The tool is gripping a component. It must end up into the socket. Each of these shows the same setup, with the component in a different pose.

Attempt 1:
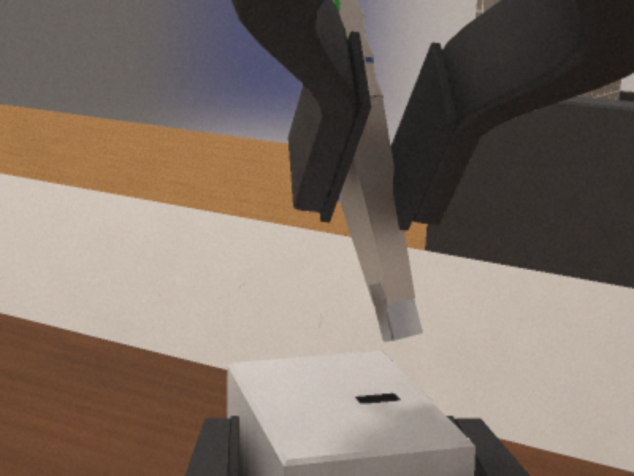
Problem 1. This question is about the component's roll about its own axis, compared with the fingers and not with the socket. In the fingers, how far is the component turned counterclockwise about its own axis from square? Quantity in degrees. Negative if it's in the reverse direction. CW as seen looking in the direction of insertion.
22

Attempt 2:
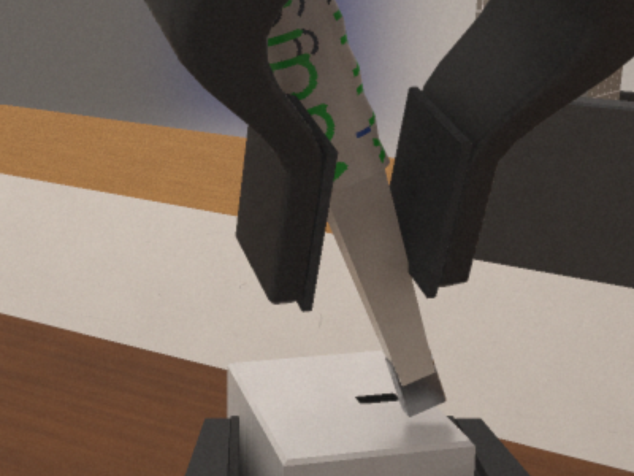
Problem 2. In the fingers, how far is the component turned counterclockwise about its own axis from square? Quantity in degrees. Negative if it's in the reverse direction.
-7

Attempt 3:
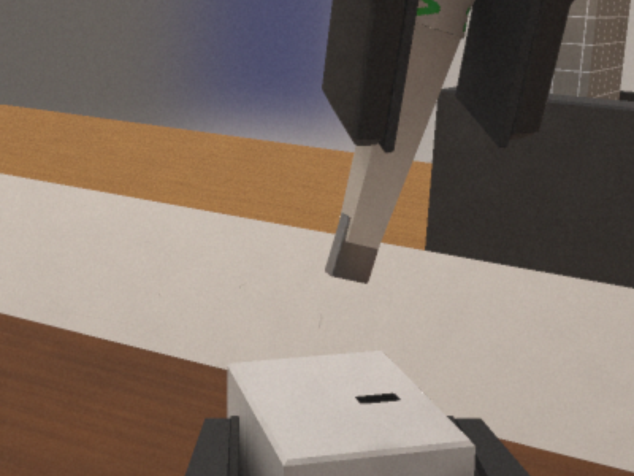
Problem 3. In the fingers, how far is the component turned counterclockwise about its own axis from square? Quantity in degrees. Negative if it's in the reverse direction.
5

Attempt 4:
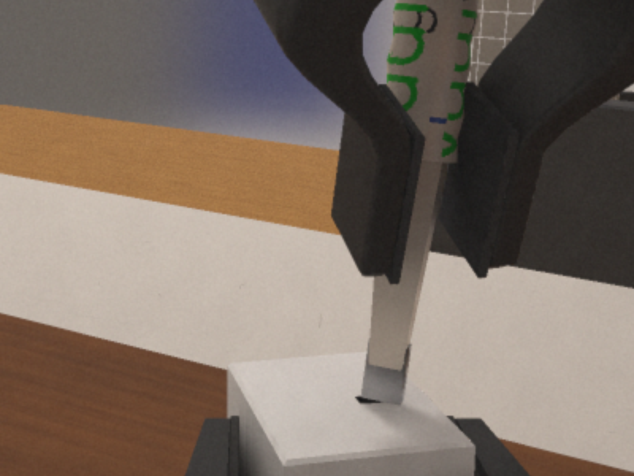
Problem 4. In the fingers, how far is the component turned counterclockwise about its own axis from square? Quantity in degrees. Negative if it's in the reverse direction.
-30
